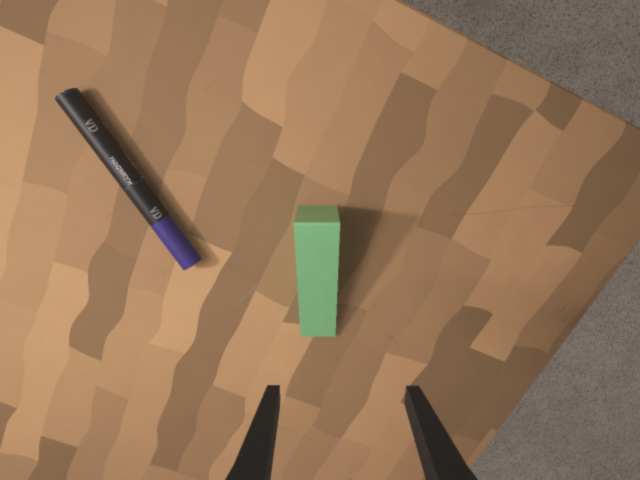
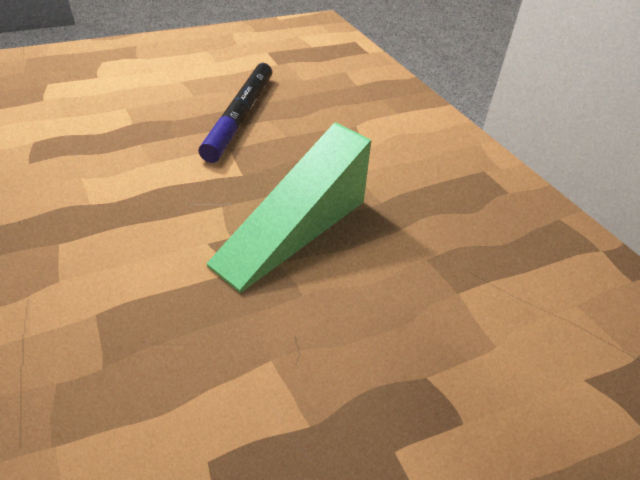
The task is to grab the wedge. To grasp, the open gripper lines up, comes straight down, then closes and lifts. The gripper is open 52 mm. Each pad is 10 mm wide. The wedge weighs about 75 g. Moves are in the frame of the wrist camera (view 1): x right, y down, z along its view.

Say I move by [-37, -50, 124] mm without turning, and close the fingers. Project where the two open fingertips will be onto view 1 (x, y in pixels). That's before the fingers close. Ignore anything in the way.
[247, 258] and [317, 258]

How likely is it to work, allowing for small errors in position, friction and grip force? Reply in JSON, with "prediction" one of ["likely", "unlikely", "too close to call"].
{"prediction": "unlikely"}

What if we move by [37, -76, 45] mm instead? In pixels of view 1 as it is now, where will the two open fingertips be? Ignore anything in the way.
[358, 217] and [455, 217]

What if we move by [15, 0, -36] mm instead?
[316, 438] and [477, 439]
